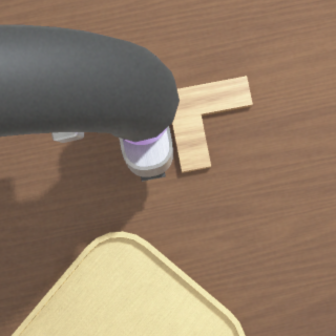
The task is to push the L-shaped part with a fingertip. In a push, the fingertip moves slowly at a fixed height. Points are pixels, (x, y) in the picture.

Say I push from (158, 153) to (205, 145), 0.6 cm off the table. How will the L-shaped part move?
It slides, and turns counterclockwise by about 25° (seen from above).
